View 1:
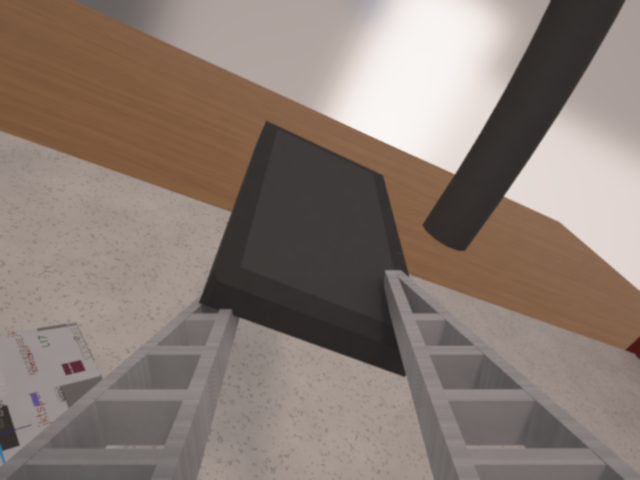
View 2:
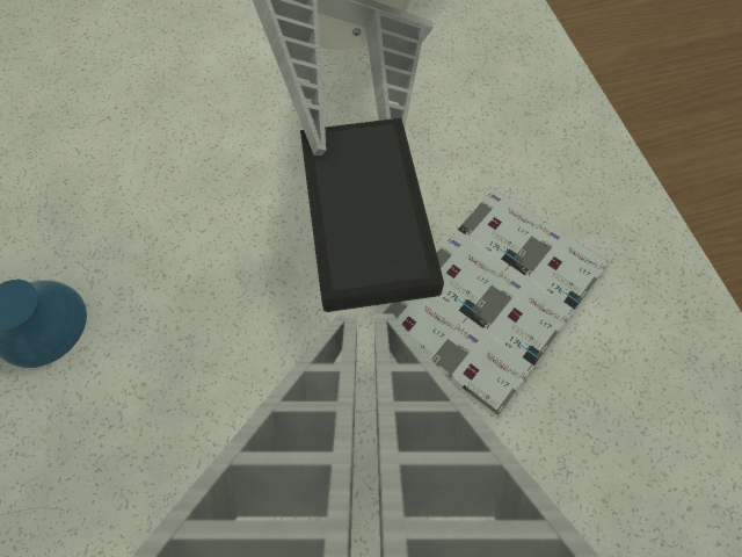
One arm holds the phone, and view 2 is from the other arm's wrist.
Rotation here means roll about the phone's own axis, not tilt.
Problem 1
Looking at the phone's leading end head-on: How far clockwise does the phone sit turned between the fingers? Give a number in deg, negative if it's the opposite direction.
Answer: -26
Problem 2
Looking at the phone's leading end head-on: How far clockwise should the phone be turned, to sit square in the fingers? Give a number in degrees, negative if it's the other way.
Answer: 26
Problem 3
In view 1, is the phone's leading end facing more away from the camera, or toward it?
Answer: Away
